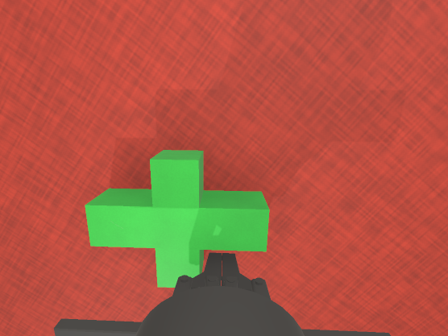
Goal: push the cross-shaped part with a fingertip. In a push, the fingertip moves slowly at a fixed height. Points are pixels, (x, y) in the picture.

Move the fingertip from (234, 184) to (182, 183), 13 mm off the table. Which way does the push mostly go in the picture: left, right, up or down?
left

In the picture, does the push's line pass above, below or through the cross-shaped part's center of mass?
Above it

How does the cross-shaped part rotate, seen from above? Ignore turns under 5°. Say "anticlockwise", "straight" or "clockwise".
anticlockwise
